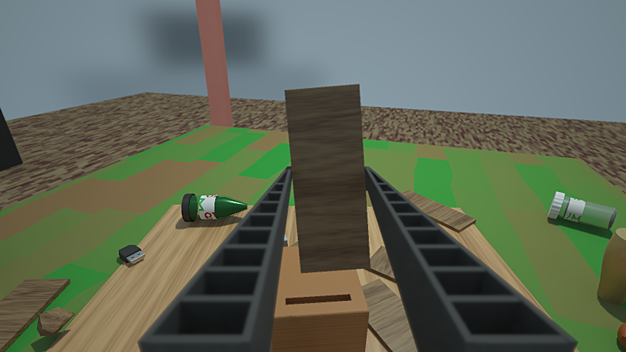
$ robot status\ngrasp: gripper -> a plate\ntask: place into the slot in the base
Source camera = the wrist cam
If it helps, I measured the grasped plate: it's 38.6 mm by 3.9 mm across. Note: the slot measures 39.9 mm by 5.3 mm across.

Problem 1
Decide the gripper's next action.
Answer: Tilt the plate's top 6° right and 17° toward the camera, pivoting on its leading end. Roll it 5° counterclockwise, as seen from its top. Shift the plate 9 mm left and 4 mm away from the camera. Then push it straight in.
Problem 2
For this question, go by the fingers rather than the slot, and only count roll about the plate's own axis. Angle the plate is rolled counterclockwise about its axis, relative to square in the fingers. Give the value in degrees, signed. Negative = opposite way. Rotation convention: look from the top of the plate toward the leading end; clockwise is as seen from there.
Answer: -1
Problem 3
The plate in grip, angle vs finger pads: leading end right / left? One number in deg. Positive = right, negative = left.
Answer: 5
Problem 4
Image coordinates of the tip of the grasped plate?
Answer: (335, 269)
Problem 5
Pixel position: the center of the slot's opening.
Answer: (318, 299)
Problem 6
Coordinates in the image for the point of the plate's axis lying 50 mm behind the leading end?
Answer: (328, 180)
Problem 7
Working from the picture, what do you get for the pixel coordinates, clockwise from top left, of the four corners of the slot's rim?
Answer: (285, 298), (349, 294), (351, 300), (285, 304)
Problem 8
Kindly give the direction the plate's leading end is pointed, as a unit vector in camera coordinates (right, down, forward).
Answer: [0.08, 0.99, 0.12]
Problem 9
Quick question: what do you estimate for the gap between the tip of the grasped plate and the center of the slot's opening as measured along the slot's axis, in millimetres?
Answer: 27 mm
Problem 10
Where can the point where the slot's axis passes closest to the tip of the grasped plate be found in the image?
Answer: (318, 263)
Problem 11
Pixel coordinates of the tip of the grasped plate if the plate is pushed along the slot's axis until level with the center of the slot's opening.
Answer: (333, 305)
